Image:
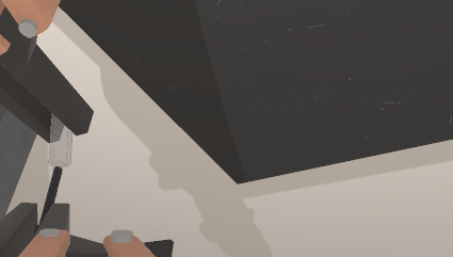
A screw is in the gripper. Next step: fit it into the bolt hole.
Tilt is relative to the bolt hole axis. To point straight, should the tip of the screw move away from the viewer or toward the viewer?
toward
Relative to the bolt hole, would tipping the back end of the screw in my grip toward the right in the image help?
Yes
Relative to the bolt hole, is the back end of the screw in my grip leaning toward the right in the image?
No
